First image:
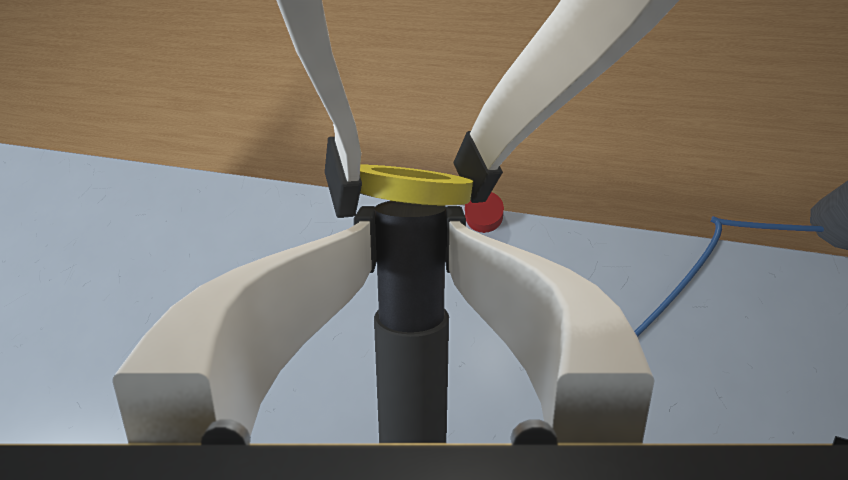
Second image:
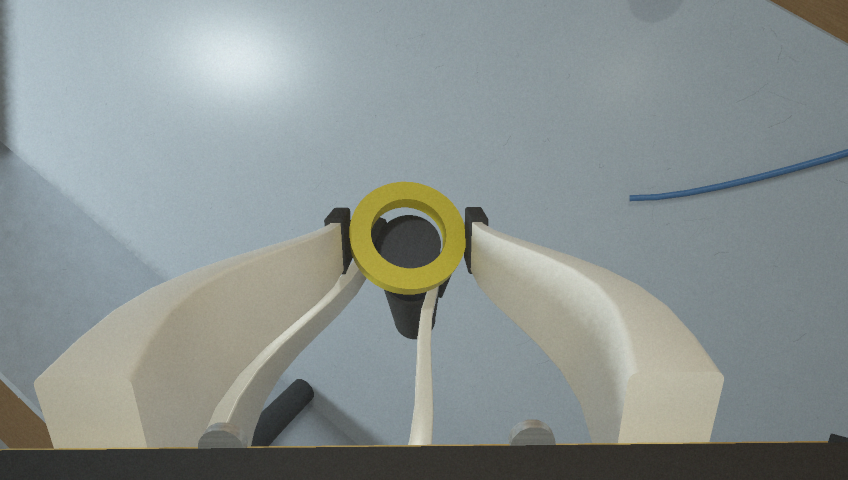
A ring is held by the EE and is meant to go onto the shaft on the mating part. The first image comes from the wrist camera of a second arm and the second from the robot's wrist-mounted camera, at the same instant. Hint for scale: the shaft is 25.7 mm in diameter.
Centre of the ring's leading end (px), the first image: (408, 193)
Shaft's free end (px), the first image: (410, 207)
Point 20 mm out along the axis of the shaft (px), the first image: (409, 150)
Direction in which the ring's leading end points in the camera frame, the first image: [-0.12, 0.96, 0.23]
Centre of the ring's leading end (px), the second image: (406, 240)
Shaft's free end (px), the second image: (408, 244)
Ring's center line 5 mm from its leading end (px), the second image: (408, 234)
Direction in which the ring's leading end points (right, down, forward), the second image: [-0.15, 0.40, 0.91]
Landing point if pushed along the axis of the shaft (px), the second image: (407, 244)
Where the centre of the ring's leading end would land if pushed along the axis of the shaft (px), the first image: (409, 207)
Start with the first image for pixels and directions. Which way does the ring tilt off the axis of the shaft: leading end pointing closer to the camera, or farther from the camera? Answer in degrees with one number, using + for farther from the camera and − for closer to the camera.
-5
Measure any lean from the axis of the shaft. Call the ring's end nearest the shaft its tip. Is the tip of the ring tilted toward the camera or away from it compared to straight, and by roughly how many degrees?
Toward the camera, 5°
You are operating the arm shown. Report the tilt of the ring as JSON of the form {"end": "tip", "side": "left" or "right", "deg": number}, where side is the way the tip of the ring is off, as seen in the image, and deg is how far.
{"end": "tip", "side": "left", "deg": 7}
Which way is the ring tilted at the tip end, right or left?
Left
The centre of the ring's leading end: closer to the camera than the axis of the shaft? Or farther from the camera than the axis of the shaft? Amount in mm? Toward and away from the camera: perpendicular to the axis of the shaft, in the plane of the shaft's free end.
Closer, 0.4 mm
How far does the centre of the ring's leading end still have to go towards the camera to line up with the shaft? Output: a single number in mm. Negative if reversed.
-0.4
